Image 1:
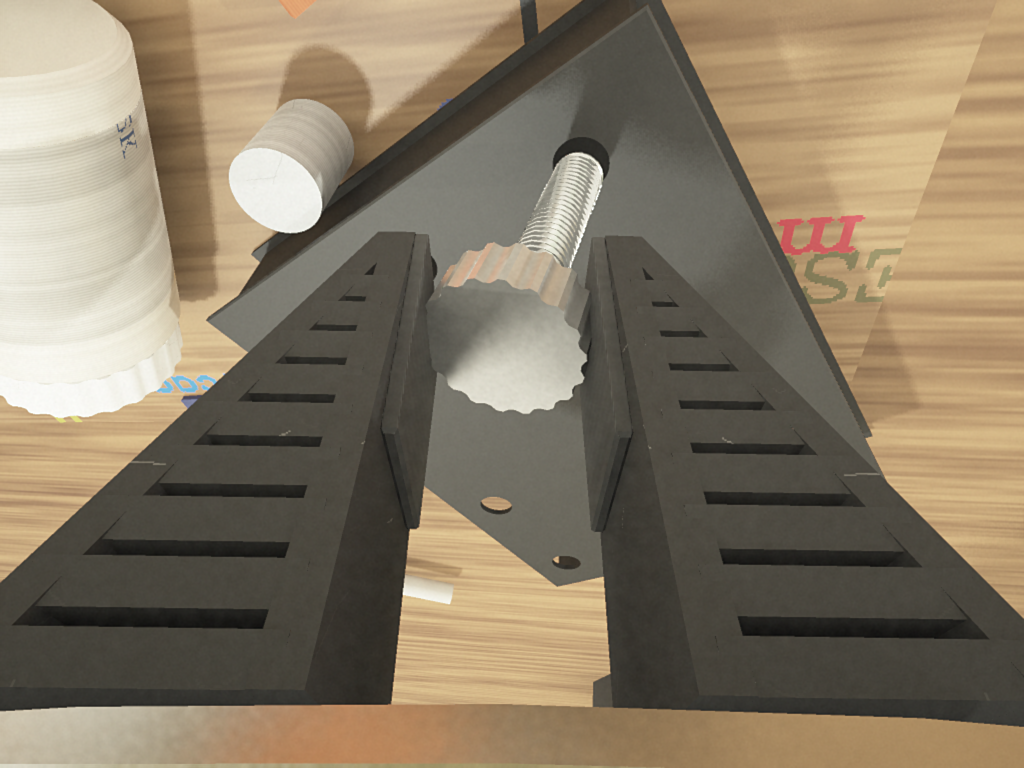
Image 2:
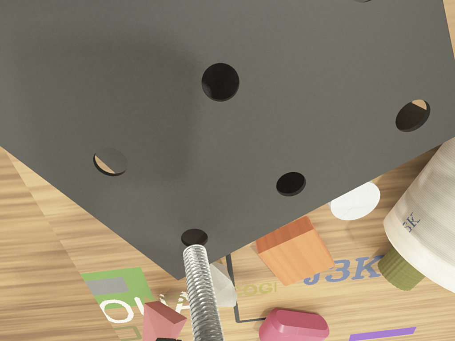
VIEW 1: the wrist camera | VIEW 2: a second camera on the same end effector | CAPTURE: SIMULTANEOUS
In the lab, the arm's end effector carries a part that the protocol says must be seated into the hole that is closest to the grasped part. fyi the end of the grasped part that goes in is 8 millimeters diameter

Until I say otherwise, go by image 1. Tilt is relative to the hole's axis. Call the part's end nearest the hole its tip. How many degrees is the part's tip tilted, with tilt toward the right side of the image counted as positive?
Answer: 10°

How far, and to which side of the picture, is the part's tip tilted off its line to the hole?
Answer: 10° to the right

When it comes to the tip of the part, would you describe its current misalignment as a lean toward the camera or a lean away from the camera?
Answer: Away

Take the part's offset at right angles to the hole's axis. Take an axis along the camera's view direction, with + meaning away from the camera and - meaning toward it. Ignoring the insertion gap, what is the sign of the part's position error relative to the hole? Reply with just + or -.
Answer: -

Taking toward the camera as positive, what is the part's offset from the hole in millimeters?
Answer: 0.8 mm
